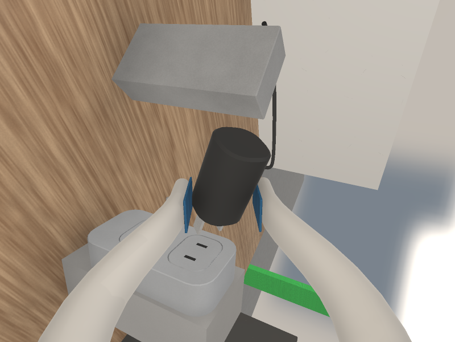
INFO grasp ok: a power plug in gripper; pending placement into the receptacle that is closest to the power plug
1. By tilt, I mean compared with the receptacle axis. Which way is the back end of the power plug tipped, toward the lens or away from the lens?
Toward the lens

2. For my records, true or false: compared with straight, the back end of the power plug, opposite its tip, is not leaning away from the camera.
True

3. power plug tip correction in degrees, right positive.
14

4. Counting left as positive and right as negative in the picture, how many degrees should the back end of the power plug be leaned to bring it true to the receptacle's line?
14°

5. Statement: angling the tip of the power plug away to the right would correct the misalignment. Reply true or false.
true

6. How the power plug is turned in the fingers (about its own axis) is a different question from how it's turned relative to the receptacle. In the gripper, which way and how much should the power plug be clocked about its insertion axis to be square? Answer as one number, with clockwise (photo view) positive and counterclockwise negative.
25°

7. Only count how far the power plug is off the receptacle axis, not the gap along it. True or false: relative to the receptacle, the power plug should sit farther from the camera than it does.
True

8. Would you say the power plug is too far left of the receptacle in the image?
No

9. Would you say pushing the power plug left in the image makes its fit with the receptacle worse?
No

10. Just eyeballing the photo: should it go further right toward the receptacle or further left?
It should go further left.

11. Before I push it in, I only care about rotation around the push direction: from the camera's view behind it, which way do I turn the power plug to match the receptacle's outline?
Counterclockwise

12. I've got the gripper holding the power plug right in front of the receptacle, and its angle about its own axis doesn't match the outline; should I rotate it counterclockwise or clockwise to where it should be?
Rotate it 35° counterclockwise.

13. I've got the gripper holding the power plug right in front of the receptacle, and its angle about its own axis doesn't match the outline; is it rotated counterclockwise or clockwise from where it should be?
It's rotated 35° clockwise from where it should be.
